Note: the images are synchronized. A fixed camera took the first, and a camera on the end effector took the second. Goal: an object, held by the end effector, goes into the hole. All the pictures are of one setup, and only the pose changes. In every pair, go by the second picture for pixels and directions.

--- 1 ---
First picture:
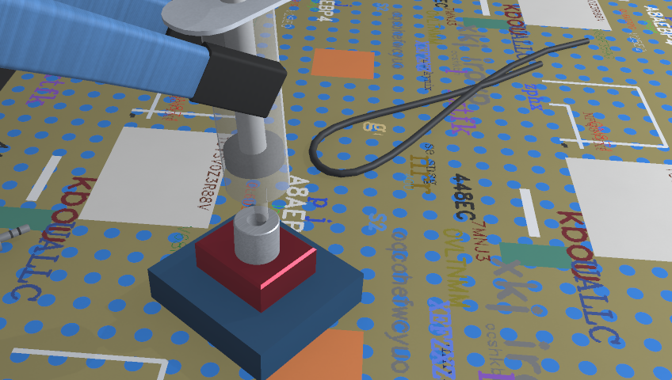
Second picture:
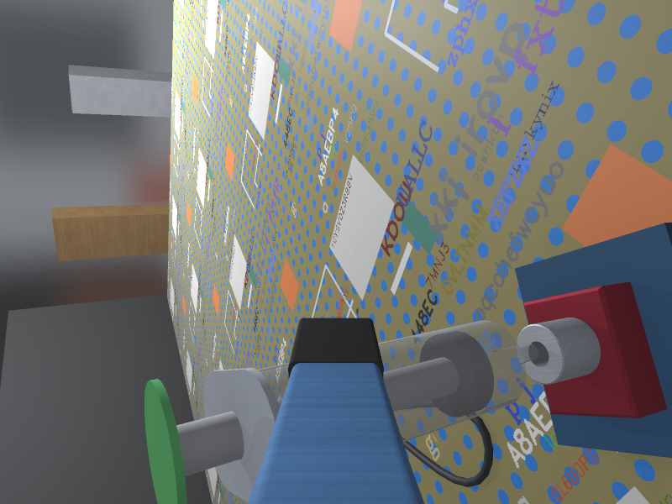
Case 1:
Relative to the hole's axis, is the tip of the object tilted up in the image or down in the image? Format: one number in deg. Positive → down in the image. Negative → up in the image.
-2
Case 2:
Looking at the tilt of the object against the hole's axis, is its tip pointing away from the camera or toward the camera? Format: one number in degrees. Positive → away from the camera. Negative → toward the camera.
4
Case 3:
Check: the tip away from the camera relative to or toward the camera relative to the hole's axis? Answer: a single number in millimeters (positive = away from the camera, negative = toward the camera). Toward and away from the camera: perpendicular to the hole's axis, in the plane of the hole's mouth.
2
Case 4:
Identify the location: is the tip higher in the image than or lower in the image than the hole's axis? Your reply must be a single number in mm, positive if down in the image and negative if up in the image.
-1
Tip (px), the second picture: [531, 351]
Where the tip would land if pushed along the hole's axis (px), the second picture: [532, 351]

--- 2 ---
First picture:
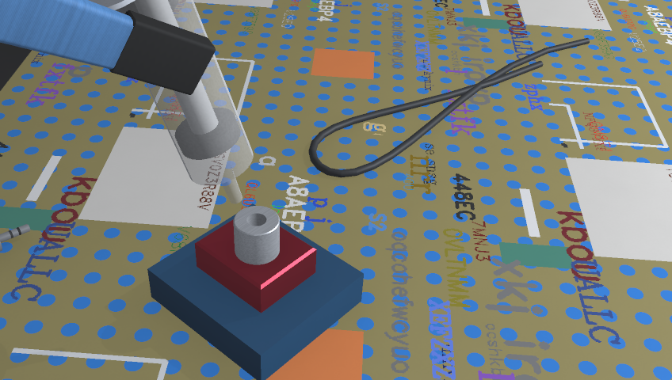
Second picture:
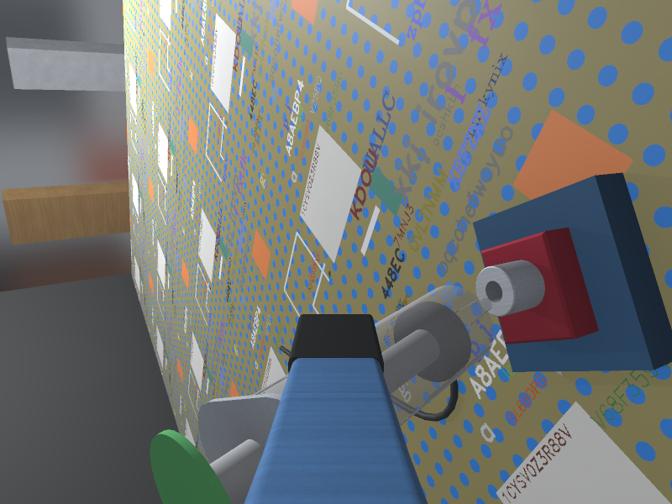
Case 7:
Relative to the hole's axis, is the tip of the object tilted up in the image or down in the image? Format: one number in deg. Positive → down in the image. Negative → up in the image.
-12
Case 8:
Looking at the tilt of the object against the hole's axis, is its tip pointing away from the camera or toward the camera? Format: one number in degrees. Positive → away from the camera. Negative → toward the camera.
12
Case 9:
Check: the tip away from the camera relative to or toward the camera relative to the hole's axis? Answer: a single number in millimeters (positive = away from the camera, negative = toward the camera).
-7
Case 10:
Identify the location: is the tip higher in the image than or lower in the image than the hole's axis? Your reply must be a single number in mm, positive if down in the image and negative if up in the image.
3
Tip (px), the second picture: [485, 303]
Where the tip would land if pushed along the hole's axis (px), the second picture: [511, 296]
